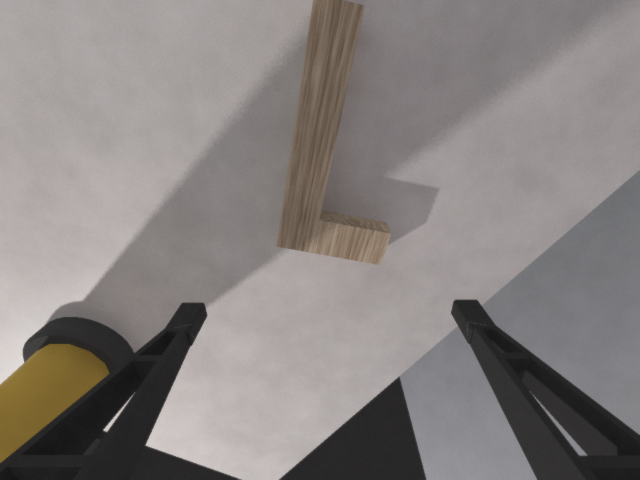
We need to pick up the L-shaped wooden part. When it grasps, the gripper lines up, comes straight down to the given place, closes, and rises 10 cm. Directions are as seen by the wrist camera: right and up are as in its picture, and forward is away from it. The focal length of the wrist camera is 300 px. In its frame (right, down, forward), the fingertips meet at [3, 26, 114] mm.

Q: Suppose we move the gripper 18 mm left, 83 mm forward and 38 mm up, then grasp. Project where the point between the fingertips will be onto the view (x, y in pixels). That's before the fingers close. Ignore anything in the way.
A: [296, 221]

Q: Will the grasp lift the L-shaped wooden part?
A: No

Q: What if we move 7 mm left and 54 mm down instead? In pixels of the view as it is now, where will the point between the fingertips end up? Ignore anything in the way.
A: [308, 449]

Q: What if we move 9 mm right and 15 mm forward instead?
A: [348, 299]

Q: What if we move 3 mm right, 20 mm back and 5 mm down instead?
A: [338, 336]

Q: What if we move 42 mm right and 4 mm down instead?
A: [438, 317]

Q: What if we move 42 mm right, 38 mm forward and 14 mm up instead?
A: [408, 263]

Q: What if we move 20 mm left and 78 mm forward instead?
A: [293, 280]

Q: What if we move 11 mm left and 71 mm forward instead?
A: [306, 281]
